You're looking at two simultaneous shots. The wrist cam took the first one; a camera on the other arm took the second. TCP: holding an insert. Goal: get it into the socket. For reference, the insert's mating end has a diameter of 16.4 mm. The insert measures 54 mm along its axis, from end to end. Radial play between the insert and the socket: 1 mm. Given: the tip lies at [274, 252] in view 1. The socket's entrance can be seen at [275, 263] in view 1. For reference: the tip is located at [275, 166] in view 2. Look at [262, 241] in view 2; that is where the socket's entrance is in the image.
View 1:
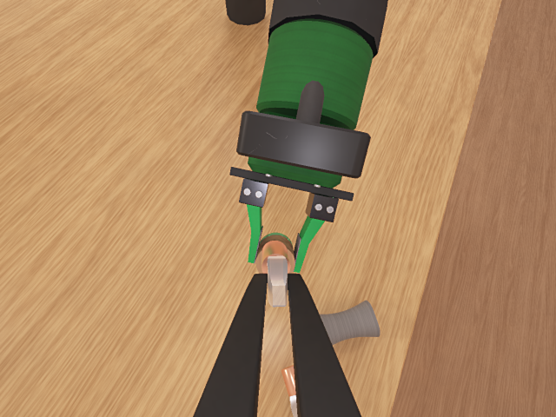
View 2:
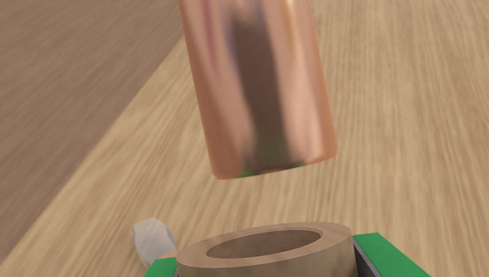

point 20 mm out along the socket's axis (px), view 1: [275, 277]
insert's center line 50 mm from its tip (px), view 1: [278, 291]
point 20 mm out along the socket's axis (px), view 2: [242, 117]
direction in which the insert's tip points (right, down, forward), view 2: [0.20, 0.98, 0.00]
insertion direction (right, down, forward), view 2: [0.16, 0.99, -0.04]
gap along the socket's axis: 11.9 mm
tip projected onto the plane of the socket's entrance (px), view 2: [290, 258]
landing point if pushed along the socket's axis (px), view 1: [274, 245]
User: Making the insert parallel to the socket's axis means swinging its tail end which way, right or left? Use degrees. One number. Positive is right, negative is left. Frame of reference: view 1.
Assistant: -3
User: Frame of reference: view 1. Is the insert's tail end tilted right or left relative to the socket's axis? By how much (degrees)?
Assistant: right, 3°
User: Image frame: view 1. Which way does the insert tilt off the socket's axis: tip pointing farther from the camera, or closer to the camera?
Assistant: farther
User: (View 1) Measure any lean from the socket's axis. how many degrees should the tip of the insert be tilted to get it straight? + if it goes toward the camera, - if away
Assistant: +2°
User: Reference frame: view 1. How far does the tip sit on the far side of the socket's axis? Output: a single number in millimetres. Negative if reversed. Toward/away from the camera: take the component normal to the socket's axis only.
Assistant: -13.9
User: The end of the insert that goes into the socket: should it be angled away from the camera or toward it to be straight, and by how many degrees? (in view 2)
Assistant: Toward the camera, 2°
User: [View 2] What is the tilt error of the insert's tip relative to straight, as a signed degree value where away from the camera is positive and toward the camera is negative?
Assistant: +2°
